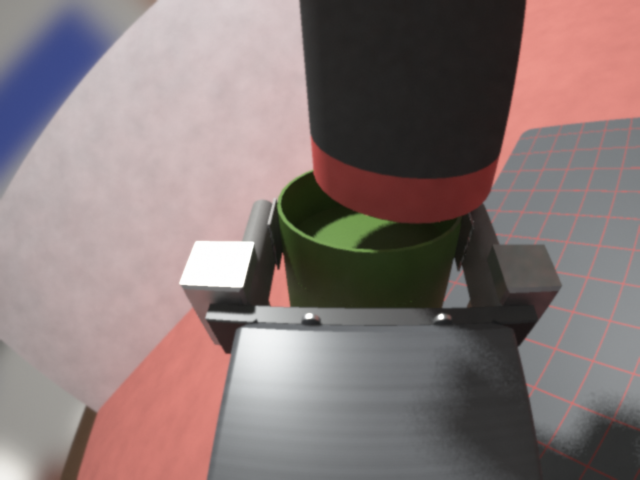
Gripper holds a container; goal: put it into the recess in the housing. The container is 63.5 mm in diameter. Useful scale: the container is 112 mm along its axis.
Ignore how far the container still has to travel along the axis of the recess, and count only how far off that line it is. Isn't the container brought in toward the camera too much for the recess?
No
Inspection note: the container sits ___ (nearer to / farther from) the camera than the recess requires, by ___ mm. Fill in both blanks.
Farther from, 3 mm
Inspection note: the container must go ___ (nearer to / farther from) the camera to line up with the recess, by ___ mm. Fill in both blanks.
Nearer to, 3 mm
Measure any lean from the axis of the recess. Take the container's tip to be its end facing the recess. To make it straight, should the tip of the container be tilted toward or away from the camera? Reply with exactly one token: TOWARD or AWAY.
TOWARD
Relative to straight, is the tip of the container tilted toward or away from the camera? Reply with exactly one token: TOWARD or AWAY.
AWAY
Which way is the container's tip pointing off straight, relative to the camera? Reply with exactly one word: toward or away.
away
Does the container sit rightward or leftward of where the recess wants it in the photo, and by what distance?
Rightward, 11 mm
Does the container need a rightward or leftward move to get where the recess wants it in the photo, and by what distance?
Leftward, 11 mm
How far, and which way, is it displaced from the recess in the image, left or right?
11 mm right
